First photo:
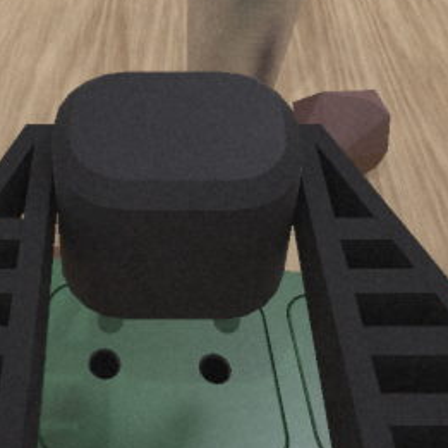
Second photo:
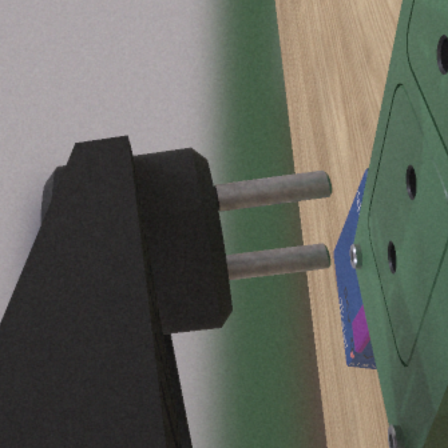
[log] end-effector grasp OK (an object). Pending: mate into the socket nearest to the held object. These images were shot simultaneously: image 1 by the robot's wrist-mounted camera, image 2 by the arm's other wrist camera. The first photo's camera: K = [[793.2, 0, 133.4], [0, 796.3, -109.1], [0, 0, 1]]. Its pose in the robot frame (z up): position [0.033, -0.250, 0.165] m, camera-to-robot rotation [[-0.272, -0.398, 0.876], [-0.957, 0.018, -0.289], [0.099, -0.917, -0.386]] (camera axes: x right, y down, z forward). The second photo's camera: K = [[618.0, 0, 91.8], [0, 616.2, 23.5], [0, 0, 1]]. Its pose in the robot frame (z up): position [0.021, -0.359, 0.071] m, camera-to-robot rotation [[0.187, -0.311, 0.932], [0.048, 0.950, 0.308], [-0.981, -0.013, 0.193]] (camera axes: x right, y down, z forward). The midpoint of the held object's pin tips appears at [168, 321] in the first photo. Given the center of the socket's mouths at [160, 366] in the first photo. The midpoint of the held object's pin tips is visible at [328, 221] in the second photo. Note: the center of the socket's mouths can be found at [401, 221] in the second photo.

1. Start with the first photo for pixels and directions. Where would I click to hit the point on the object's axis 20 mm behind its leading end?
[171, 248]
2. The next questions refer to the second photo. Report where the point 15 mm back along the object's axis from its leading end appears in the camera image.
[241, 232]
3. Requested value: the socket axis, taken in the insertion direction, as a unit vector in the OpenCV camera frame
[0.98, 0.01, -0.19]
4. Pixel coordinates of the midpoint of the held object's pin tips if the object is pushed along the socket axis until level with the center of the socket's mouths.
[402, 226]
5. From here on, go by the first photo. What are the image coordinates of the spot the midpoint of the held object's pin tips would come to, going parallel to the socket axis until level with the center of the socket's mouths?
[160, 371]
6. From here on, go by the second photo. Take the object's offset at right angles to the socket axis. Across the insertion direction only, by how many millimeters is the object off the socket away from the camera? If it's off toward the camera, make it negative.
-0.6 mm
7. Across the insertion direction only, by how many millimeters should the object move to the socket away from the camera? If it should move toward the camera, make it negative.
+0.6 mm
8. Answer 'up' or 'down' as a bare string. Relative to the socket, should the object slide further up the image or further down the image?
up
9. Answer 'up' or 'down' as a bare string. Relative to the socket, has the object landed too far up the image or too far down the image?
down
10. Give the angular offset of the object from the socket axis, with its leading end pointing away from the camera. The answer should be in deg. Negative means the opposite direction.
2
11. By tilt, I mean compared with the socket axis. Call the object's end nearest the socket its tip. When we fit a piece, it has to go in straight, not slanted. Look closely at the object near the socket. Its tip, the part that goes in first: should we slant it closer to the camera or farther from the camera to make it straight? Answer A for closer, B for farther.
A
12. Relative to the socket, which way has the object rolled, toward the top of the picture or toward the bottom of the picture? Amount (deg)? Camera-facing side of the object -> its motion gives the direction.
1° down
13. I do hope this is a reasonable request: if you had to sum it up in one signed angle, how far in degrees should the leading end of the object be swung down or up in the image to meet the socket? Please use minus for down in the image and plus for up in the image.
-11°
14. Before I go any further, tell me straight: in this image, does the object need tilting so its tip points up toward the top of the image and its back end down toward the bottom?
No
